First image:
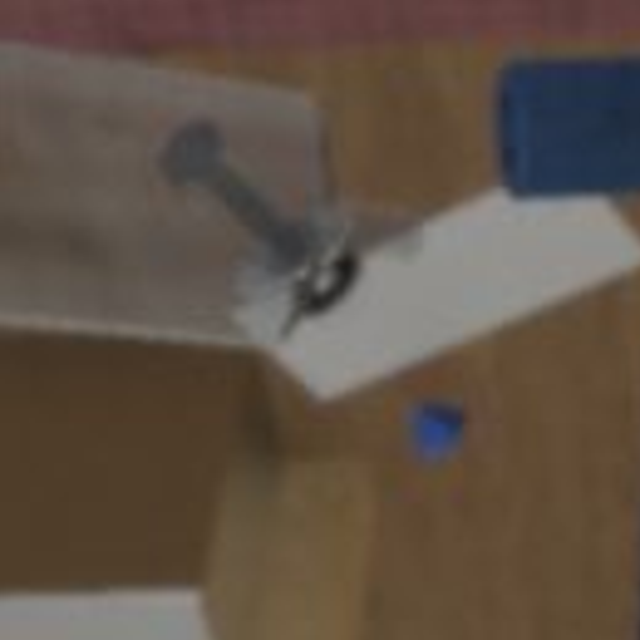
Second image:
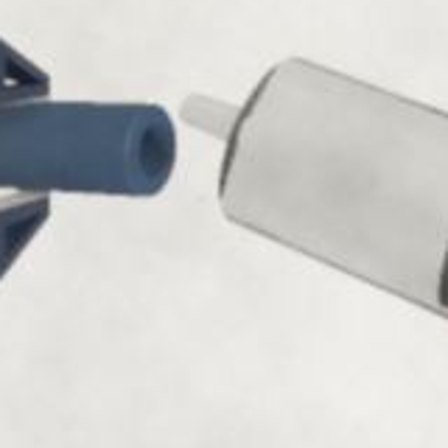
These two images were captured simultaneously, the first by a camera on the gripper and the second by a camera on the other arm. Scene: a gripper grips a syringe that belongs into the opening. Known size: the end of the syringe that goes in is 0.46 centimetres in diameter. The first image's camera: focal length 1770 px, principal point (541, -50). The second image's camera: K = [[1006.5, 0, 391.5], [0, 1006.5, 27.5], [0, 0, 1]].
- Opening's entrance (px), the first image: (508, 130)
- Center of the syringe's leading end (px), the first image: (415, 236)
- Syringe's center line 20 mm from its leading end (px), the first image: (186, 206)
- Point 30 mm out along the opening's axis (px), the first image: (149, 145)
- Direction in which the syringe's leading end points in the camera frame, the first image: [0.87, 0.19, 0.45]
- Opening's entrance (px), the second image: (154, 150)
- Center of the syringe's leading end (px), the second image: (187, 106)
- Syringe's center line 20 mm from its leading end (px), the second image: (332, 165)
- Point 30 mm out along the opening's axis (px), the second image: (375, 160)
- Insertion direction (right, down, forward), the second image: [-0.95, 0.00, 0.32]
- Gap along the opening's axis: 8.3 mm
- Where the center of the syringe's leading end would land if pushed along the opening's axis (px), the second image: (128, 104)
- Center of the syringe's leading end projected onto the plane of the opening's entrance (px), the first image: (511, 231)

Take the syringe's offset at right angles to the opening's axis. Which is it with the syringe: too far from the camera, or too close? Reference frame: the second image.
Too close to the camera, 6.5 mm.

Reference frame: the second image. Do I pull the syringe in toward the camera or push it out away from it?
Push it out away from the camera, 6.5 mm.

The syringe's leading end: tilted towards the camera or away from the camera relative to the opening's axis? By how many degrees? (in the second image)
1 degree away

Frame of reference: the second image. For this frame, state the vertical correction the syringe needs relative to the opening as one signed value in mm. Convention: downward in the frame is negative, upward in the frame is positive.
-5.5 mm

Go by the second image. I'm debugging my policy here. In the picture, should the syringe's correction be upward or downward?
Downward

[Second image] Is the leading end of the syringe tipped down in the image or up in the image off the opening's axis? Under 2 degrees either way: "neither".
Up

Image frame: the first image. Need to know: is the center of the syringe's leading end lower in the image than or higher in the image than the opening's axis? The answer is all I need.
Lower
